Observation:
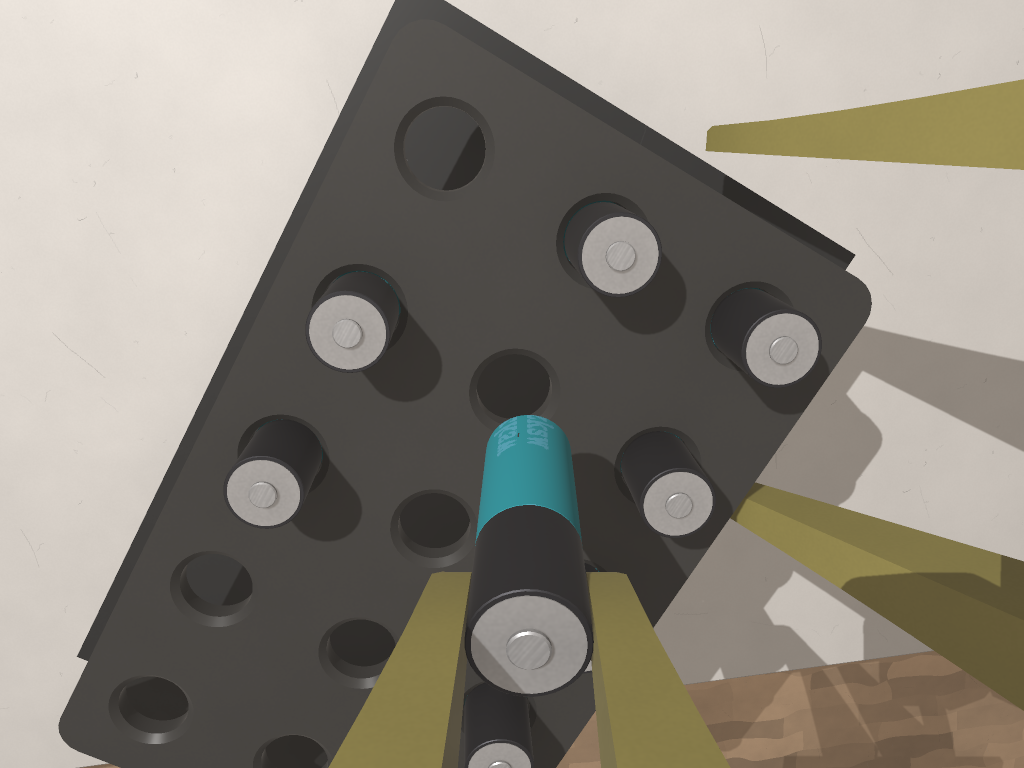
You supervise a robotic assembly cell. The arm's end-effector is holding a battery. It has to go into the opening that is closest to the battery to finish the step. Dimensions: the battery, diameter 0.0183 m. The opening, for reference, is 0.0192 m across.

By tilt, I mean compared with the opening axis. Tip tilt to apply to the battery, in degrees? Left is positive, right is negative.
+4°
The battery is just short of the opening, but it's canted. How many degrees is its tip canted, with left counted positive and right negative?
-4°
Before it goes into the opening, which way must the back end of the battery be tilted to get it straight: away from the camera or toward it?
The back end must be tilted 2° toward the camera.
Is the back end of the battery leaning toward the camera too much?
No
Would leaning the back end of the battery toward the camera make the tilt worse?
No
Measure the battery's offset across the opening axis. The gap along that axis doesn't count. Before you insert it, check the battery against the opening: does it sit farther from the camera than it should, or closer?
Farther
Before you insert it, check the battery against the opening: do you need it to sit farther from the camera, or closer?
Closer
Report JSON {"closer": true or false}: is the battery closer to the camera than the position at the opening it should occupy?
{"closer": false}
